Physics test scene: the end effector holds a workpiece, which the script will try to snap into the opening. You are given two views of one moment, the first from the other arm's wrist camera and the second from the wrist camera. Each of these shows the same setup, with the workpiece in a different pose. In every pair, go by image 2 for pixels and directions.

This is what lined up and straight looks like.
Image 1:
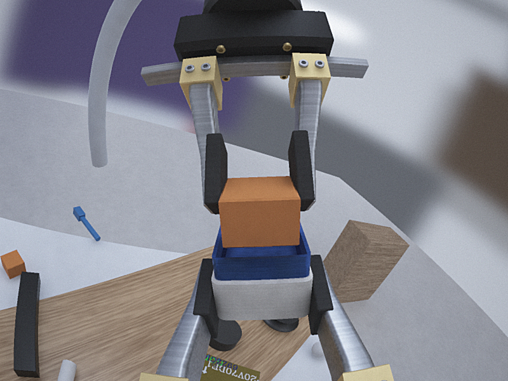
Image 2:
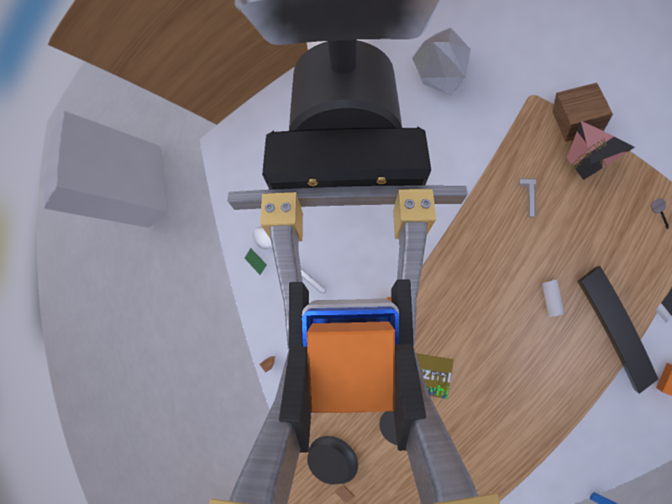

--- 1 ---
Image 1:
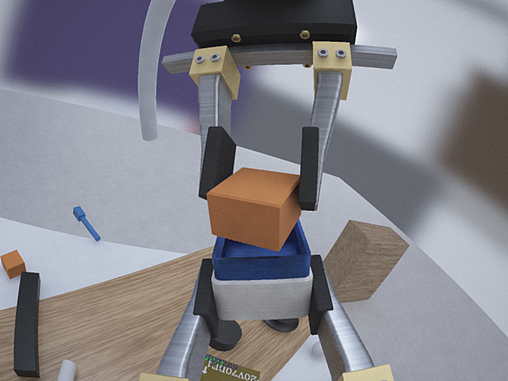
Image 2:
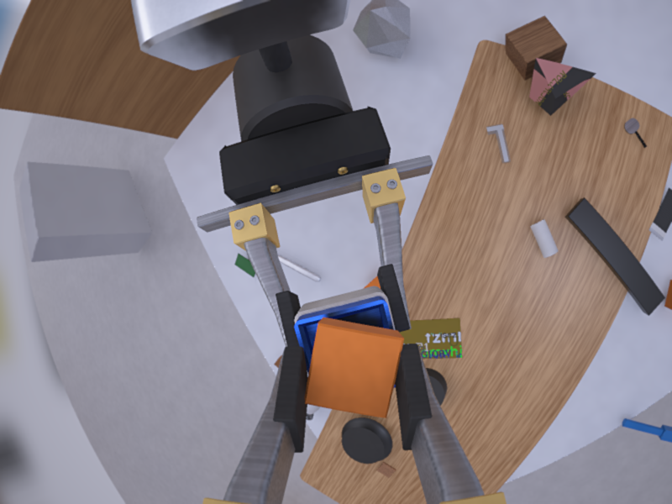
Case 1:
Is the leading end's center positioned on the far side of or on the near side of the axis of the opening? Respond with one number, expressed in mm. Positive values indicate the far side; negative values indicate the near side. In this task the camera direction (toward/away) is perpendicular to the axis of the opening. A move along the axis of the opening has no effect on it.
+0.7
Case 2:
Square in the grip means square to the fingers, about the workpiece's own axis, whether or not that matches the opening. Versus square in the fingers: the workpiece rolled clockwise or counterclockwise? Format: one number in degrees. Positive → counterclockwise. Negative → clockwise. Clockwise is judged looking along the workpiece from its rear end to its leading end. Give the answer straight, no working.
-12
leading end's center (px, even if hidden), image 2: [353, 359]
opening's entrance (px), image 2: [351, 355]

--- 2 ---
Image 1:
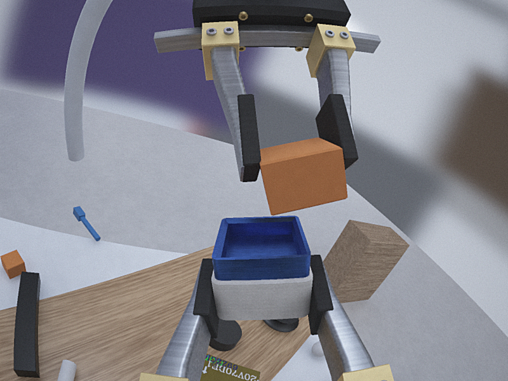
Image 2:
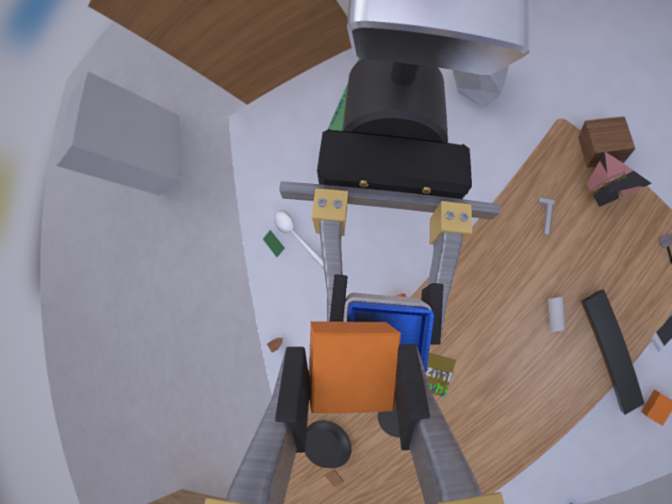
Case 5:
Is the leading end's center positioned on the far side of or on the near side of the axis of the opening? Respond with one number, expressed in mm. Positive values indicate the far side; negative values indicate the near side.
-4.6
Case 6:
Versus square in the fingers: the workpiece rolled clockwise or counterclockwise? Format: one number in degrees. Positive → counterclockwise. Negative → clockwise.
-4
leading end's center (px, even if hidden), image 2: [346, 357]
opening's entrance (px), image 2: [387, 349]

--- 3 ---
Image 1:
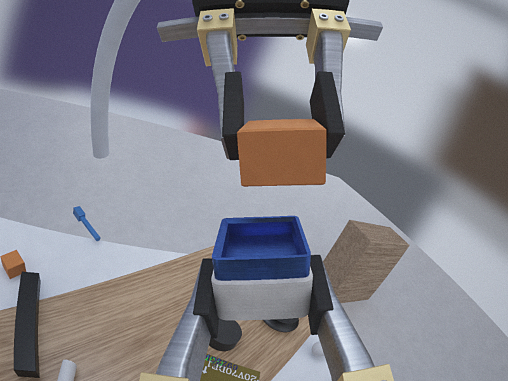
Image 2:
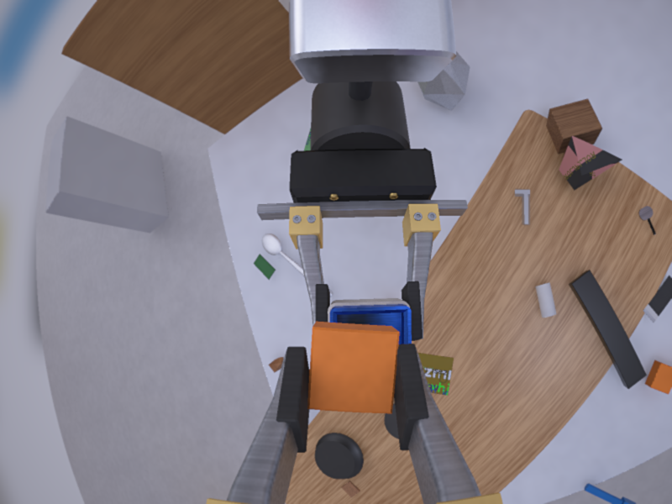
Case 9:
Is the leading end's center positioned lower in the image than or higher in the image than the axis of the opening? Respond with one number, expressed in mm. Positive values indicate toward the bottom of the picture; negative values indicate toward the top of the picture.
-0.7
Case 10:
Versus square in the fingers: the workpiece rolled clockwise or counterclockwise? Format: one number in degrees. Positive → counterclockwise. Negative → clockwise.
-5
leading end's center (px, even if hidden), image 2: [351, 360]
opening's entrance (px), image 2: [371, 347]
